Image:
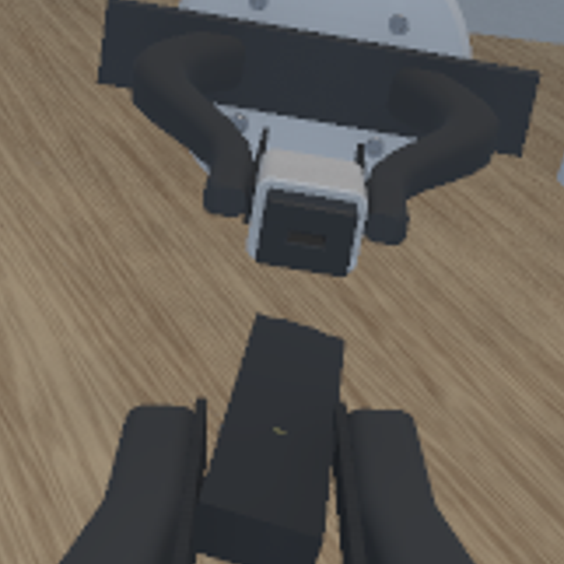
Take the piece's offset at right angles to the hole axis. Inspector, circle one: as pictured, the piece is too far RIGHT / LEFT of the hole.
Left

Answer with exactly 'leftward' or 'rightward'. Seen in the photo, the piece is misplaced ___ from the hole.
leftward

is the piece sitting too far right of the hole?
no

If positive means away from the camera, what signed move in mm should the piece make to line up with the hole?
-1.6 mm

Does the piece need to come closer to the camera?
Yes.

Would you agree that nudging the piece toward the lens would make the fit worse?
No

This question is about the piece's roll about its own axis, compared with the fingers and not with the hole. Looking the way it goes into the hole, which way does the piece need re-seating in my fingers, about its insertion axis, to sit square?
Counterclockwise

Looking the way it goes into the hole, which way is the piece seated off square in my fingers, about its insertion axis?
Clockwise

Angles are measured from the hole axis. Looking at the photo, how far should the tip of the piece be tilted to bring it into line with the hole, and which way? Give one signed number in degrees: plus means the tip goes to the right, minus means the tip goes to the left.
-4°
